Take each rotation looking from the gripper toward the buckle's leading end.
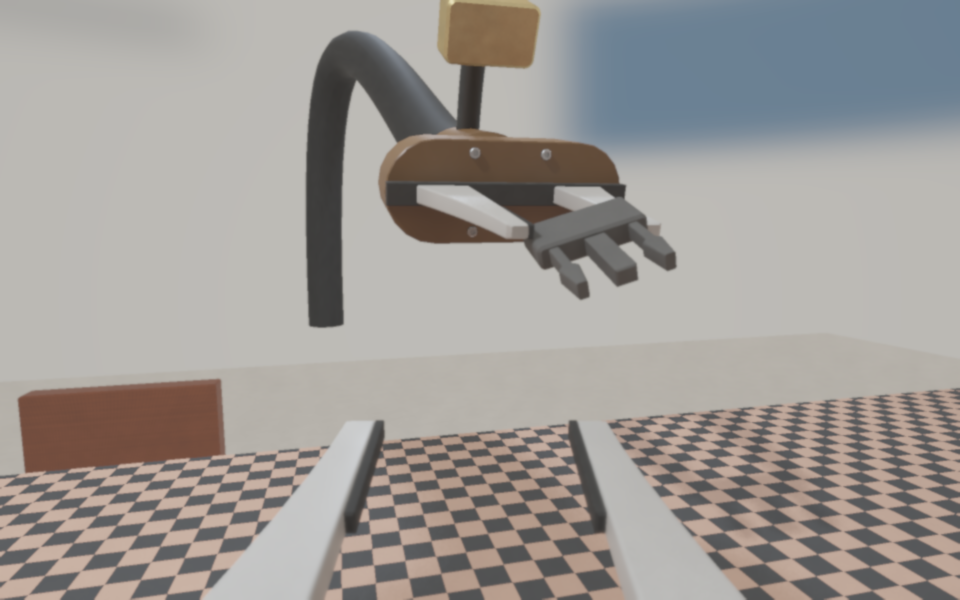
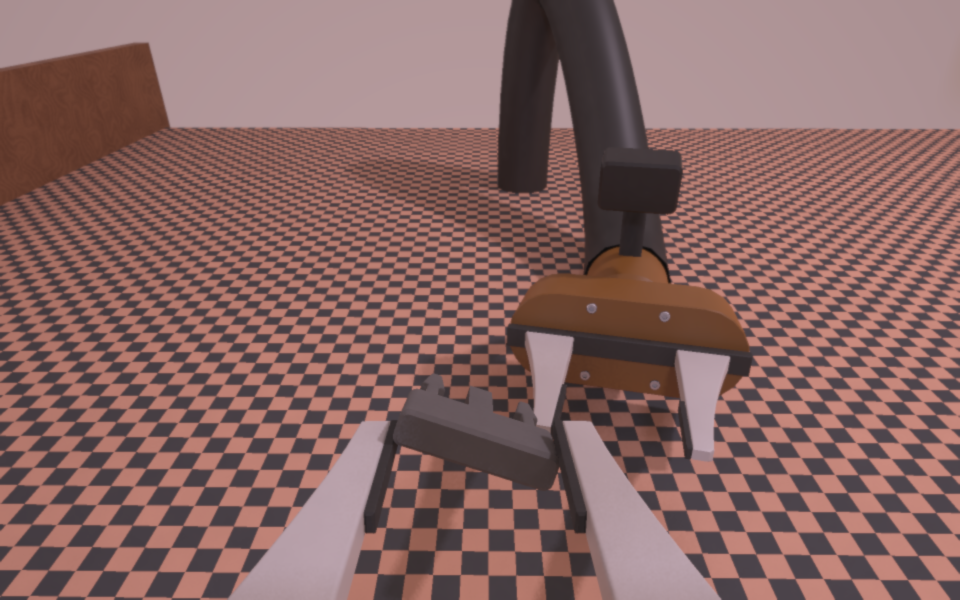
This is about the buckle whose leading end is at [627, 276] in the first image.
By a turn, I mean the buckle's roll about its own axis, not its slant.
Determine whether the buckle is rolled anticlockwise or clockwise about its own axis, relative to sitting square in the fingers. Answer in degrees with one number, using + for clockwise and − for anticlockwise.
18
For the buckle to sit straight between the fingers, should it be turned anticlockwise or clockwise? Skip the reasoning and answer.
Anticlockwise
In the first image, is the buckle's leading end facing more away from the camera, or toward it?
Toward
